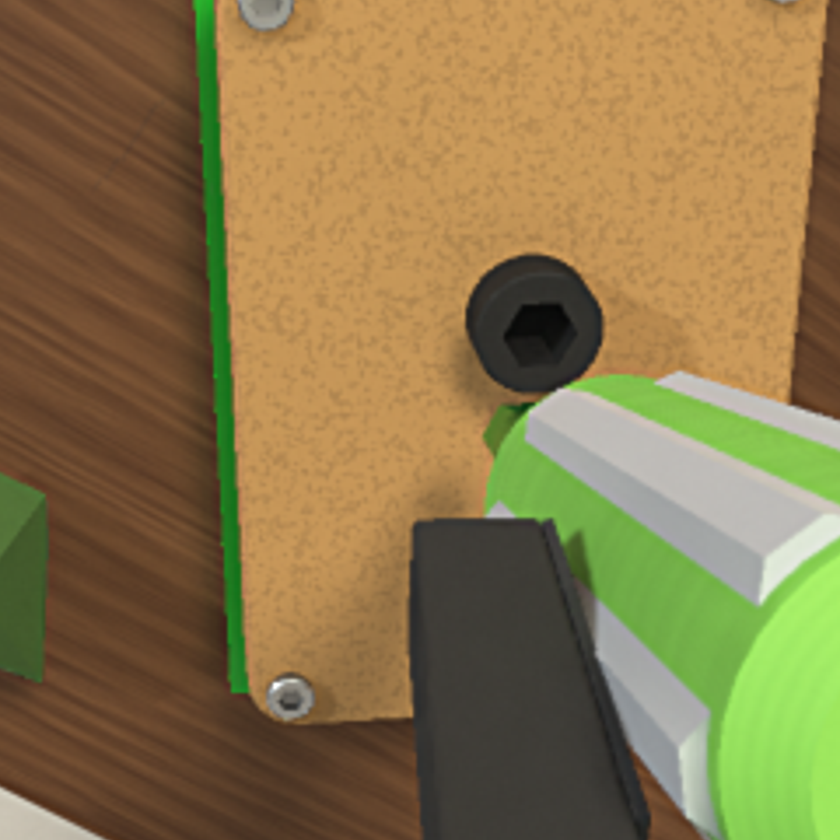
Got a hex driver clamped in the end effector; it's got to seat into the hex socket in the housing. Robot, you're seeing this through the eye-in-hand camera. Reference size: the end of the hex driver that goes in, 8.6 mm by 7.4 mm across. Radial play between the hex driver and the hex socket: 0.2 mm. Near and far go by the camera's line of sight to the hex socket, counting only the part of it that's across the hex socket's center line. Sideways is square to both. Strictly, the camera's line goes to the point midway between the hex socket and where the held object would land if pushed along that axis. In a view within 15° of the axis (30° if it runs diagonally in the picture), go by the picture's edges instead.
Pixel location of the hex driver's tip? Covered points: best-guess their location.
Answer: (518,435)
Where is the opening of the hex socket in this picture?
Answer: (540,335)
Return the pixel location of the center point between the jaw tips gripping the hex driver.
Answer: (738,577)
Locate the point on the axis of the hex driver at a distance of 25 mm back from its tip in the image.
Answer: (560,465)
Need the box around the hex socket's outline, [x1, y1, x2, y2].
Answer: [504, 302, 576, 367]
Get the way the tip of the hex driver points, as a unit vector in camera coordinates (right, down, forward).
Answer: [0.01, -0.15, 0.99]
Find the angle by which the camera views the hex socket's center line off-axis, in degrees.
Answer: 23°
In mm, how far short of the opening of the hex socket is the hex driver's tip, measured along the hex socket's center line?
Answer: 12.1 mm
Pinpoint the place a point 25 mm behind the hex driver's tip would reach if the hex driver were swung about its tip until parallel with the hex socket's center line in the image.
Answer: (565,533)
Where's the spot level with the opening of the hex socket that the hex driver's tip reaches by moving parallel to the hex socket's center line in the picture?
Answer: (499,396)
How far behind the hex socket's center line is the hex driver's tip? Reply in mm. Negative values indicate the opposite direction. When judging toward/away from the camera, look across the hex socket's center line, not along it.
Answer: 4.5
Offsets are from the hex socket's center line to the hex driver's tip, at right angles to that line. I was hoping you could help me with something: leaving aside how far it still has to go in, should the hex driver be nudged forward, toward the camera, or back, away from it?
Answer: forward
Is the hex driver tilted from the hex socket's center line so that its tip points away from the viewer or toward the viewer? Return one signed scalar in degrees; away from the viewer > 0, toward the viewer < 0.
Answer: 15
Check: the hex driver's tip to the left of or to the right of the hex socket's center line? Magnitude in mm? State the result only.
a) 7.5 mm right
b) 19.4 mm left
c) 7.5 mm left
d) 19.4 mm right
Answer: c
